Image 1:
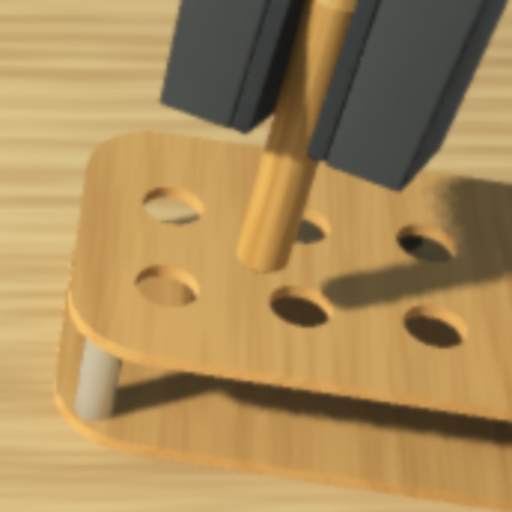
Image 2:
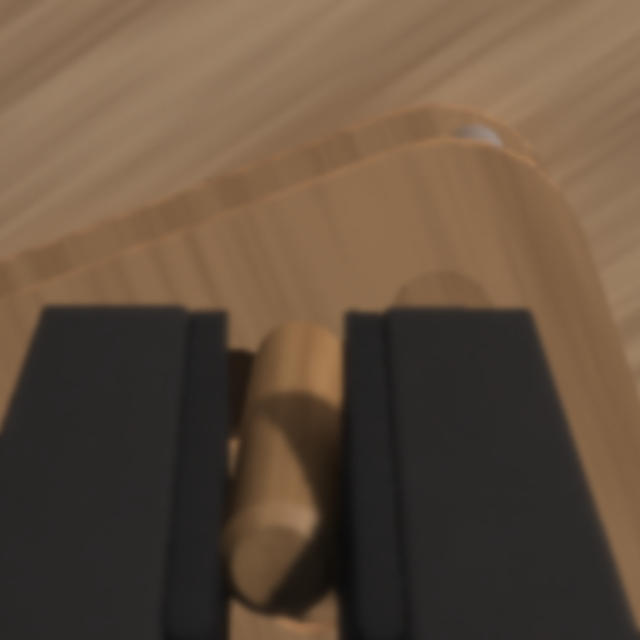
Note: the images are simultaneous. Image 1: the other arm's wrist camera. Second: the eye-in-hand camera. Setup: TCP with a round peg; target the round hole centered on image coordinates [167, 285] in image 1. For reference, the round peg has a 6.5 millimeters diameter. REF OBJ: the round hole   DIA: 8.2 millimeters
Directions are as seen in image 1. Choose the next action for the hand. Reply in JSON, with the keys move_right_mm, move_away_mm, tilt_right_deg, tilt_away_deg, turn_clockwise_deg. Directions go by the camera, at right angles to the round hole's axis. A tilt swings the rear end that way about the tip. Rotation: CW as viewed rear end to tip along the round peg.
{"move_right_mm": -10.5, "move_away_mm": 2.4, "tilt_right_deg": -2, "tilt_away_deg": 2, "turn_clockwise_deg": 0}
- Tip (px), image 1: (260, 260)
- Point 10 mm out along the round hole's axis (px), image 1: (180, 224)
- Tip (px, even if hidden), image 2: (300, 361)
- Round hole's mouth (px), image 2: (441, 322)
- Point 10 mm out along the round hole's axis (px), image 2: (452, 361)
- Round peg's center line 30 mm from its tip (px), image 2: (284, 505)
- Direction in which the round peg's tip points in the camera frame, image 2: [0.06, -0.29, 0.95]
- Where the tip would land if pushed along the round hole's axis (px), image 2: (299, 326)
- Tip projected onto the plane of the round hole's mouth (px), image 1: (246, 316)
